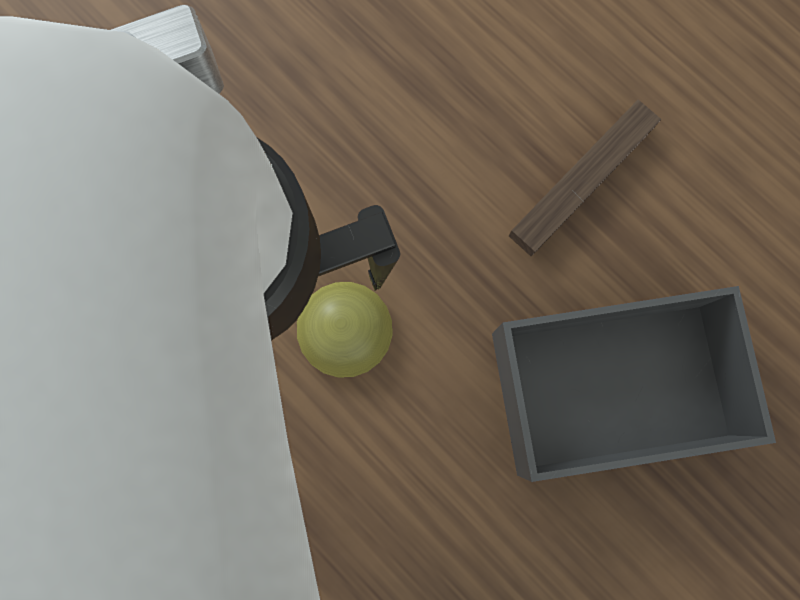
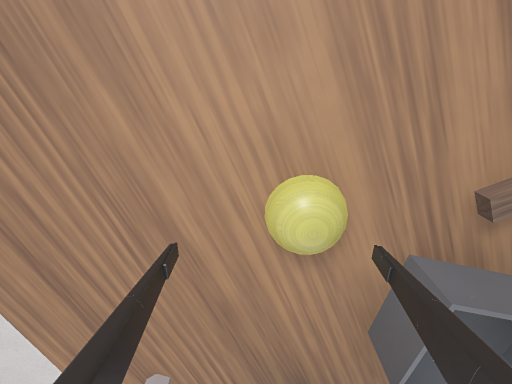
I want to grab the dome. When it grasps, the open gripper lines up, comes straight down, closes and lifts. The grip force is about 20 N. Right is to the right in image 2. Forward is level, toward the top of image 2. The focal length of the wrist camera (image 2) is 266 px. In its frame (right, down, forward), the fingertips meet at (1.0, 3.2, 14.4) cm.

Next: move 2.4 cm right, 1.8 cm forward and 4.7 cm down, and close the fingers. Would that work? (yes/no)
no
